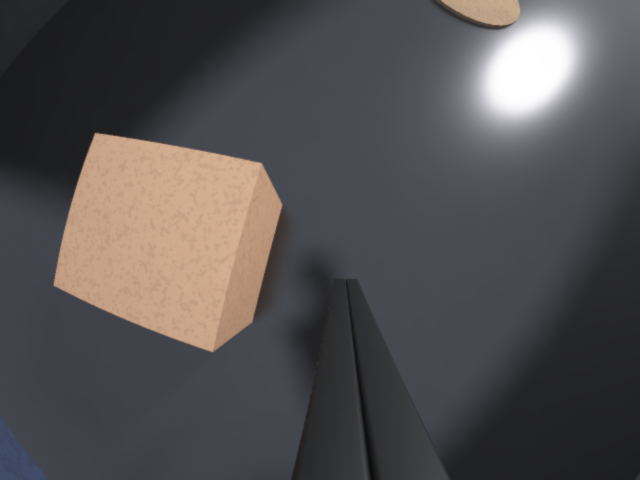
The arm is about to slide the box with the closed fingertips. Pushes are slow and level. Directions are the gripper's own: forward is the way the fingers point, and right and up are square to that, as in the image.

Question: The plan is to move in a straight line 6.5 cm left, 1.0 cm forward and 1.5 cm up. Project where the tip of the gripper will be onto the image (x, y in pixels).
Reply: (172, 241)

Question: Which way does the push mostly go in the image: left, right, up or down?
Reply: left

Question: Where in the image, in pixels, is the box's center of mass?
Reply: (176, 239)

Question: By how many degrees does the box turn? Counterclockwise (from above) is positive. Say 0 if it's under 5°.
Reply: 0
